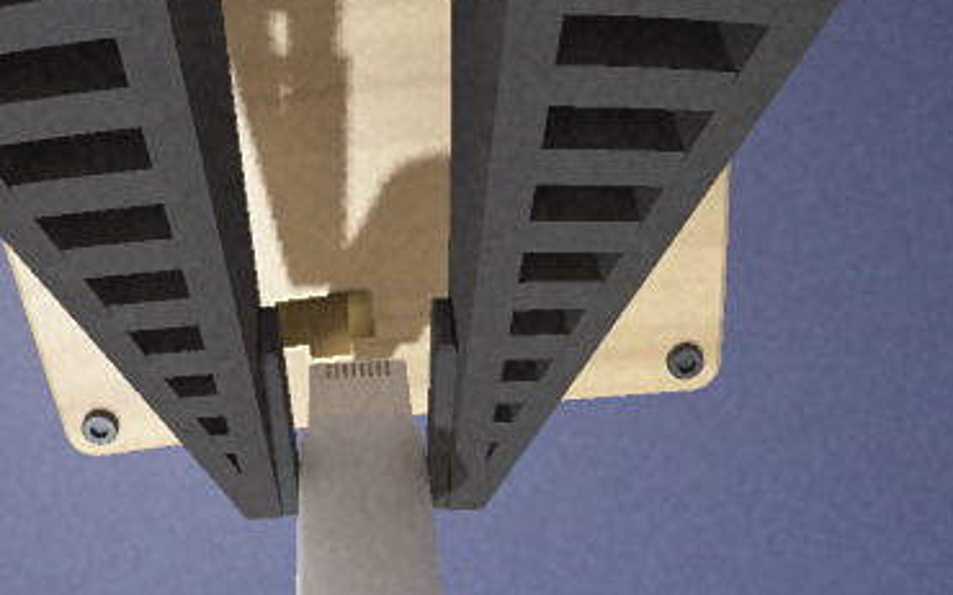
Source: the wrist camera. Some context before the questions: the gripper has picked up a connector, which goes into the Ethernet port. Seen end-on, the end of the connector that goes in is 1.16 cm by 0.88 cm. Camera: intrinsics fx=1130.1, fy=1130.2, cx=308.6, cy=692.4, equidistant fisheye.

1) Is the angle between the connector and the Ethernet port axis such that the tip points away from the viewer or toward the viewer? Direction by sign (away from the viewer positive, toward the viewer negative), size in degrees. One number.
0
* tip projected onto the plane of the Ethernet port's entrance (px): (356, 346)
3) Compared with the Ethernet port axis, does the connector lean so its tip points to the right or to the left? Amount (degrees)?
0°
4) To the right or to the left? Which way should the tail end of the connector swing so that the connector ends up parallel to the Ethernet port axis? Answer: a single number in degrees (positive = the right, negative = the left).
0
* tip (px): (358, 383)
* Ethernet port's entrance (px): (324, 319)
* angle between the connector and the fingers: 68°
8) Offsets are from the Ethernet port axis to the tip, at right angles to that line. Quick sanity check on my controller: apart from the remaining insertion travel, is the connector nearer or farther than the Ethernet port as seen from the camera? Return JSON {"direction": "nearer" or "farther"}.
{"direction": "farther"}
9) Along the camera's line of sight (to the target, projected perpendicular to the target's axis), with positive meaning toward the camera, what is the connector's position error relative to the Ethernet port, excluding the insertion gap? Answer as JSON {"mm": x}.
{"mm": -4.2}
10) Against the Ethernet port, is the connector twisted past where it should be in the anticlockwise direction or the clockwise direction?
clockwise
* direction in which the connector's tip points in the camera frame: [0.01, -0.72, 0.69]
